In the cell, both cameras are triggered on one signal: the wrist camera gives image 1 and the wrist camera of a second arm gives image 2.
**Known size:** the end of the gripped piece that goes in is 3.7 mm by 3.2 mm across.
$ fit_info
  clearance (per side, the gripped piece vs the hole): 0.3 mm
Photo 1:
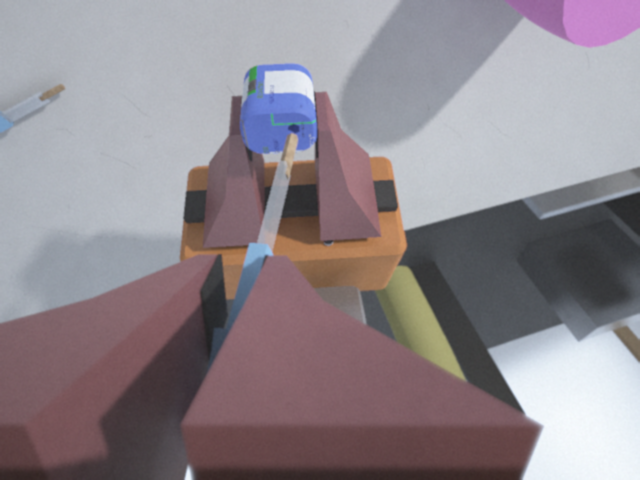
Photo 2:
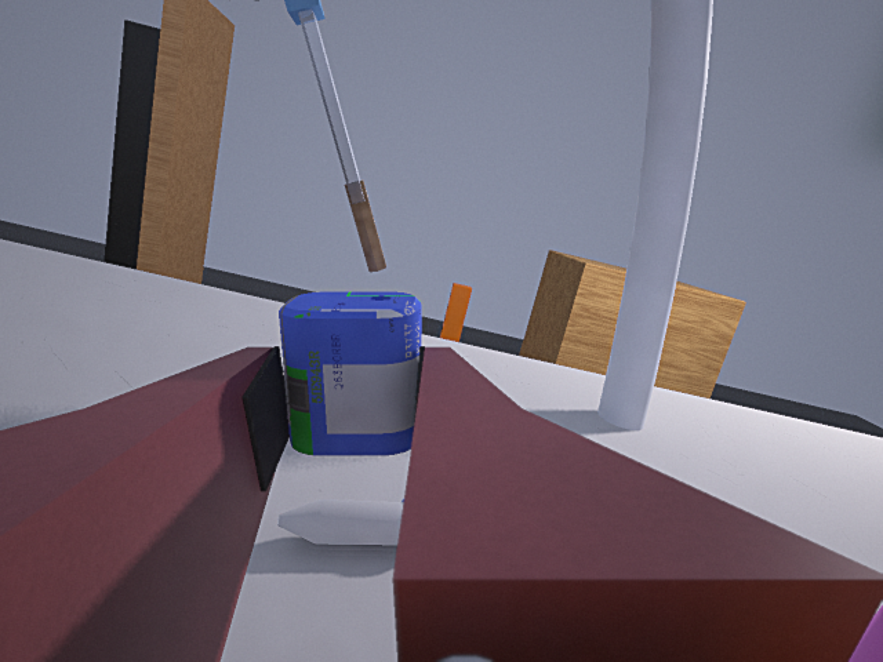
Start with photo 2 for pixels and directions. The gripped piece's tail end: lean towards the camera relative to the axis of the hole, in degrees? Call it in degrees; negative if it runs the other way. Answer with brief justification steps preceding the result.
If it were straight, the gripped piece would be seen about 81° from end-on
It's seen about 77° from end-on
Its tail end leans 81 - 77 = 4° closer to the camera, so its tip points farther from the camera
Answer: 4

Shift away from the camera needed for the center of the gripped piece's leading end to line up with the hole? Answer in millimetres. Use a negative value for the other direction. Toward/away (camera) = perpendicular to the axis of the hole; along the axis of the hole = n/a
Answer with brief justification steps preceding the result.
Photo 2: tip at (377, 269), hole at (380, 298)
Photo 1: tip at (292, 137), hole at (293, 129)
Let g be the gap along the axis, d the offset away from photo 2's camera, and s the offset to the right in photo 2
s ≈ -0.3 mm
In photo 2 it looks 5.2 mm out along the axis: 0.98 g + 0.21 d = 5.2
In photo 1 it looks 2.4 mm out along the axis: 0.62 g - 0.78 d - 0.12 s = 2.4
Solving: g = 5.1 mm, d = 1.0 mm
Answer: -1.0

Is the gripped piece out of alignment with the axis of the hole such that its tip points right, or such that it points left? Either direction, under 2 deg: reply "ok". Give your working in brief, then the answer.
Tip at (377, 269)
30 mm back along its center line: (327, 89)
If it were straight, that would be at (371, 86)
The difference has a component of 43.4 px left
At about 6.31 px/mm, that's 43.4 / 6.31 = 6.9 mm
Its tail end leans asin(6.9 / 30) = 13° that way, so its tip points right
Answer: right
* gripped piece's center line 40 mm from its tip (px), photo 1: (263, 251)
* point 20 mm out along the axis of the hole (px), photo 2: (376, 182)
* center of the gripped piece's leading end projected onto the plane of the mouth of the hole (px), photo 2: (378, 297)
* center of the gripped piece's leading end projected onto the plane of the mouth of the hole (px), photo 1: (292, 126)
